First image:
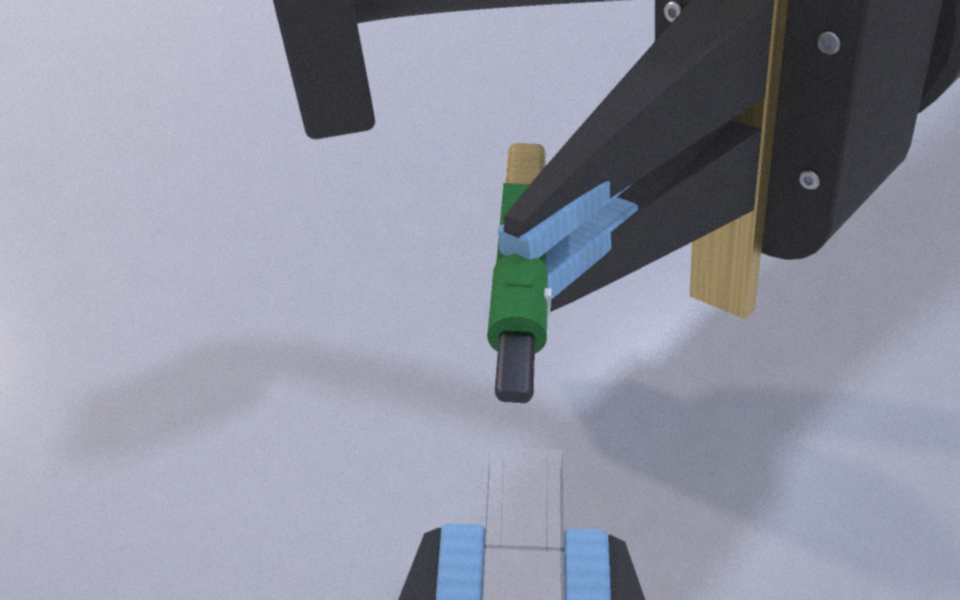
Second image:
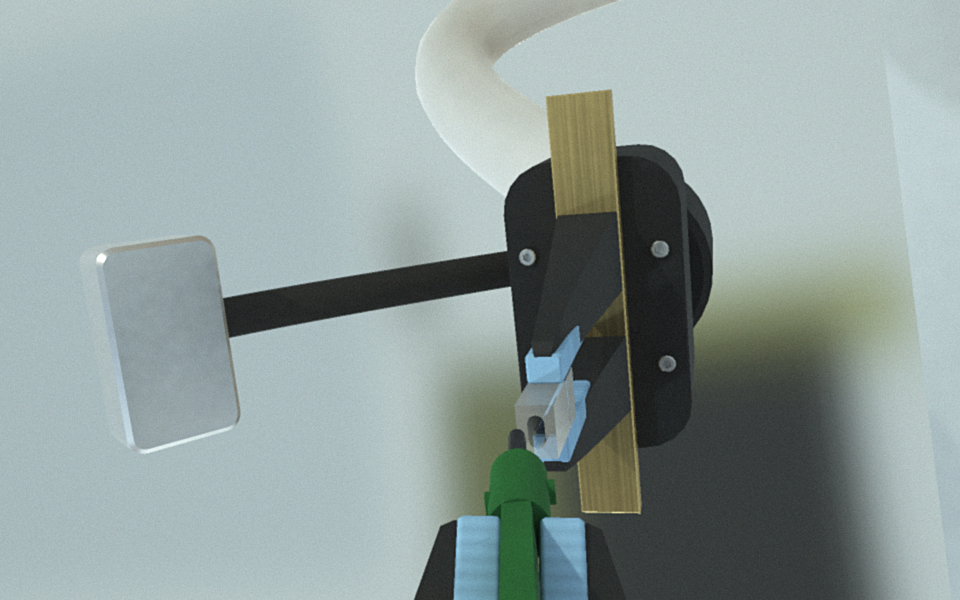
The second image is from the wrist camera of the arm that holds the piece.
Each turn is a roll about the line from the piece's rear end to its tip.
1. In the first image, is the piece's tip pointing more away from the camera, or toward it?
Toward

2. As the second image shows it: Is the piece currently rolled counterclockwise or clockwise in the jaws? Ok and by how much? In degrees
7.6° counterclockwise

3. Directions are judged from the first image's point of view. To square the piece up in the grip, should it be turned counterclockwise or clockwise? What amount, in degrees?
7.6° counterclockwise

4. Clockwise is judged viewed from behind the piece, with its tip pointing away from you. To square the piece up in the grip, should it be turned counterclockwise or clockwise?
Clockwise
